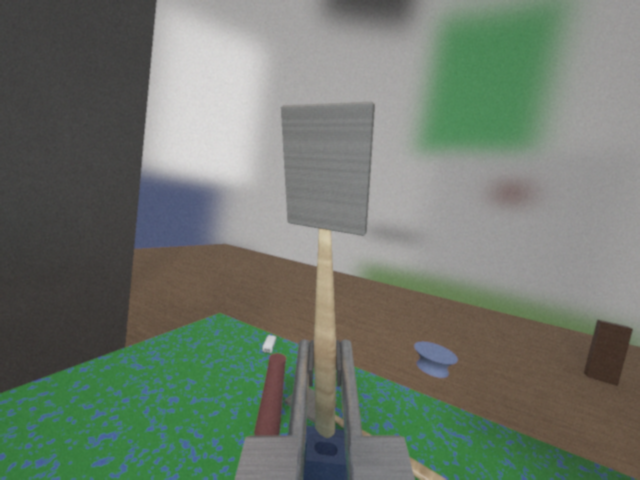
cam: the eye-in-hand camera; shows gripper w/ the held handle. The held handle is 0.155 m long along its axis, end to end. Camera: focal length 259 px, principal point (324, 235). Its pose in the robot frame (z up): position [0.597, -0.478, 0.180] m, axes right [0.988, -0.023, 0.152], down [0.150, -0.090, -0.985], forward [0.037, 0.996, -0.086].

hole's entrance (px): (326, 448)
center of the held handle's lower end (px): (324, 433)
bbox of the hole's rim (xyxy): [314, 441, 337, 455]
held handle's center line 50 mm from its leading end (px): (324, 363)
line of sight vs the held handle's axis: 30 deg
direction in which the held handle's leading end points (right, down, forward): [0.00, 0.92, 0.38]
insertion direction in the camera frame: [-0.15, 0.98, 0.09]
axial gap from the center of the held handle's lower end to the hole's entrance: 8.9 mm
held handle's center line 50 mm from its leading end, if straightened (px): (339, 343)
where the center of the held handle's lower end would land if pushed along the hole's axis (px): (322, 448)

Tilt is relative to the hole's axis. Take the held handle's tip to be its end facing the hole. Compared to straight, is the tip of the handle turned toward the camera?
No

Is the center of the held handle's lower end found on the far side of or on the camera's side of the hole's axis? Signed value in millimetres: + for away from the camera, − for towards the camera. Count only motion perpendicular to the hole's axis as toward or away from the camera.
-0.7

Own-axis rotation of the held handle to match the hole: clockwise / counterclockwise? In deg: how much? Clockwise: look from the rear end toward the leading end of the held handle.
counterclockwise, 25 deg

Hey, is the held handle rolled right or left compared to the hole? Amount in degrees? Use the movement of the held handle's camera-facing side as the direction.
left, 25 deg

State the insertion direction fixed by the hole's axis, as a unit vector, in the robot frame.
[0.00, 0.00, -1.00]

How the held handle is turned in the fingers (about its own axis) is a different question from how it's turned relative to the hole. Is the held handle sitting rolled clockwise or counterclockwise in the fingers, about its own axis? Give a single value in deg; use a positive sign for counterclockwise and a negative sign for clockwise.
-25

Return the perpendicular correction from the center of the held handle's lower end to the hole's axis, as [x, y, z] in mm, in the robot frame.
[2.0, 0.4, 0.0]

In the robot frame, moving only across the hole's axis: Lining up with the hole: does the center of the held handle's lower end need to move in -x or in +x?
+x

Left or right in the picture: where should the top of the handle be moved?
Right

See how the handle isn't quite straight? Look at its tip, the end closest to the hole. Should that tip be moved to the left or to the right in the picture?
Left

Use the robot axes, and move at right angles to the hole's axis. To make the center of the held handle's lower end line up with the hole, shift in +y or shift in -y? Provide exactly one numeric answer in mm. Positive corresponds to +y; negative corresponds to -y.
+0.4

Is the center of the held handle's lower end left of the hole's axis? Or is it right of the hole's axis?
left

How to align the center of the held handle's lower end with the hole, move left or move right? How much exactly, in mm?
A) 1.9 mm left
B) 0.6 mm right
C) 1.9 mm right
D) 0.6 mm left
C

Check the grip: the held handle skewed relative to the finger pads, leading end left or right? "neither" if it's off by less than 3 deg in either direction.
neither
